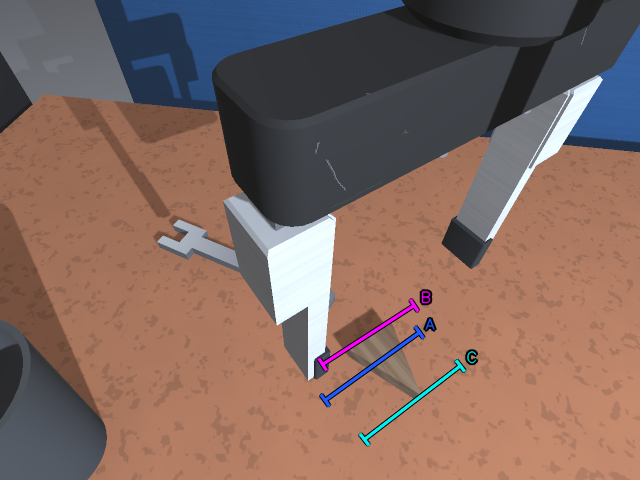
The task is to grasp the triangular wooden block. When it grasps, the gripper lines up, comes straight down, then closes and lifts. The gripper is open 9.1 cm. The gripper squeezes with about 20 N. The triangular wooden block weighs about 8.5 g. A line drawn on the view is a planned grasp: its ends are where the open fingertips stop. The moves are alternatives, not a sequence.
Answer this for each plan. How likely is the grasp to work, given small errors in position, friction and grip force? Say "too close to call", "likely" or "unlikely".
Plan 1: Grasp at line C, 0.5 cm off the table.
likely
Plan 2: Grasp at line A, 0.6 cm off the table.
likely
